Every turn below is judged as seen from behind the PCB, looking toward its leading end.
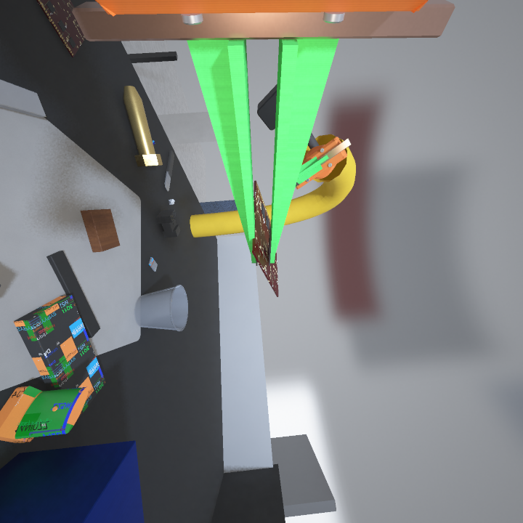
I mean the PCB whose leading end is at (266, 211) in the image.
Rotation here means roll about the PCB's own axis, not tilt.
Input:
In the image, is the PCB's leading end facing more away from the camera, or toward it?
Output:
away
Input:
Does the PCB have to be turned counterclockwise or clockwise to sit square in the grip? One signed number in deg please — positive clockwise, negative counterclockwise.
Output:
+15
